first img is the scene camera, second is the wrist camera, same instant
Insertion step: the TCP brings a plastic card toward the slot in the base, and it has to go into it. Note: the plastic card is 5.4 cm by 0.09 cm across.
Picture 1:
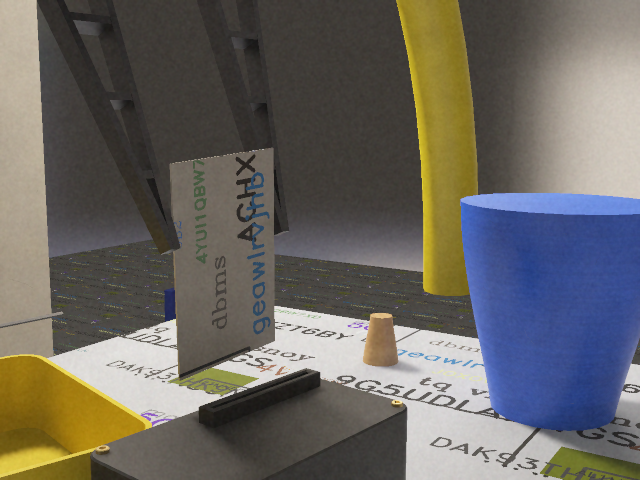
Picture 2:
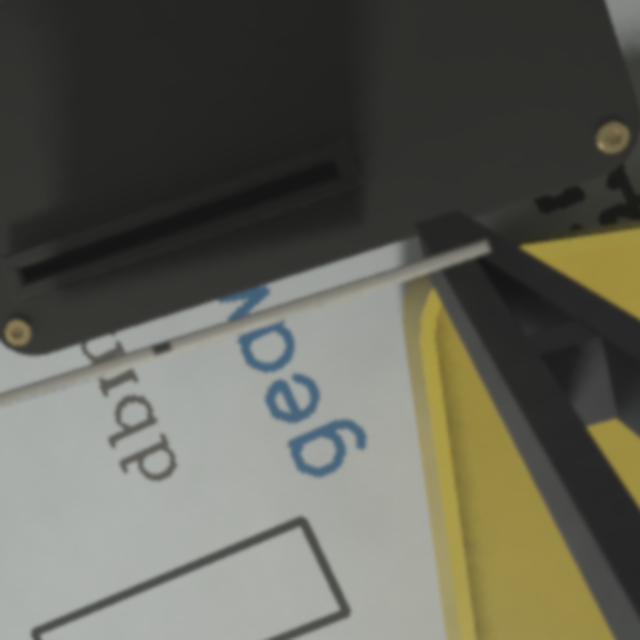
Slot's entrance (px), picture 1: [263, 387]
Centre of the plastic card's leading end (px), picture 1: [229, 359]
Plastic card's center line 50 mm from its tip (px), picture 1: [226, 244]
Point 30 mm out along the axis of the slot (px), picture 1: [263, 315]
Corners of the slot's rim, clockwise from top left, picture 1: [209, 405], [306, 370], [311, 371], [213, 407]
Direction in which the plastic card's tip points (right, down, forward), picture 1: [-0.01, 0.97, 0.26]
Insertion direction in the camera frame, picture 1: [-0.01, 0.99, 0.16]
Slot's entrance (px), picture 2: [173, 223]
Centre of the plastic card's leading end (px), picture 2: [203, 342]
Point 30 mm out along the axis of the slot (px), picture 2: [142, 220]
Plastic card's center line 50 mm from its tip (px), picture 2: [176, 348]
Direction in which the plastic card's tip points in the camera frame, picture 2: [0.13, 0.01, 0.99]
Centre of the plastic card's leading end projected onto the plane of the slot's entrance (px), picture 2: [208, 338]
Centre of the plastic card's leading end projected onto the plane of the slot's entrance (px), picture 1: [229, 376]
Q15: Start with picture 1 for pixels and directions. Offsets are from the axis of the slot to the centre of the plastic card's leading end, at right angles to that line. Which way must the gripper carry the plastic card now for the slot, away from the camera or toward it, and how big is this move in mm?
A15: Toward the camera, 15 mm.
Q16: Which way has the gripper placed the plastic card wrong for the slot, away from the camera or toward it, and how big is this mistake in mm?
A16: Away from the camera, 15 mm.
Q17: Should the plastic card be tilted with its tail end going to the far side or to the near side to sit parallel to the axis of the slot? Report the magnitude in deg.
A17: Far side, 6 degrees
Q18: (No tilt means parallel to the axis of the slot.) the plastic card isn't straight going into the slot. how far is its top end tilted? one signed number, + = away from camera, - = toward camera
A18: -6°
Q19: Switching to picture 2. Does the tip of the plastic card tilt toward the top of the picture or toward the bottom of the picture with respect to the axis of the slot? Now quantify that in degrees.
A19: Down, 5 degrees
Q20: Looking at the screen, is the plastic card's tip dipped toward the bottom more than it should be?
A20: Yes
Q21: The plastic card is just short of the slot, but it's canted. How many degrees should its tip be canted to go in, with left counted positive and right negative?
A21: -3°
